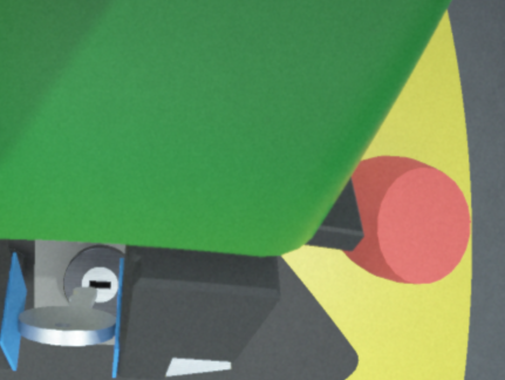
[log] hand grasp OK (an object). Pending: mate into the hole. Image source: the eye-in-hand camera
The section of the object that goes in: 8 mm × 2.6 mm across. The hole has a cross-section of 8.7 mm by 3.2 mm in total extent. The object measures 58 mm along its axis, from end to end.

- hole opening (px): [99, 284]
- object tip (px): [86, 290]
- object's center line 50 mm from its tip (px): [64, 328]
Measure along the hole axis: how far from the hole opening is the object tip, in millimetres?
Unclear when looking along the axis: roughly 15 to 36 mm. A side view would help.
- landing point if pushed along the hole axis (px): [90, 277]
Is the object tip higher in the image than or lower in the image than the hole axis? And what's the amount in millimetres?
higher, 2.7 mm
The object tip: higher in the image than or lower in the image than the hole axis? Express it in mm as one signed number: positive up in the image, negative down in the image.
2.7
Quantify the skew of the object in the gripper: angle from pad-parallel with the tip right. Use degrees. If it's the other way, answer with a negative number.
3
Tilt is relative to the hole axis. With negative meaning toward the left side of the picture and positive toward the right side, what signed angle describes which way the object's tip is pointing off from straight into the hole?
+3°
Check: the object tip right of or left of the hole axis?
left
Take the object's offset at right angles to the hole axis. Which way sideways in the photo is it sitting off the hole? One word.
left
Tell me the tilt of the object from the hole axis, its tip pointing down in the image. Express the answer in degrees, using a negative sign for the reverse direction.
2
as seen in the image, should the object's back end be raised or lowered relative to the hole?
it should be lowered.
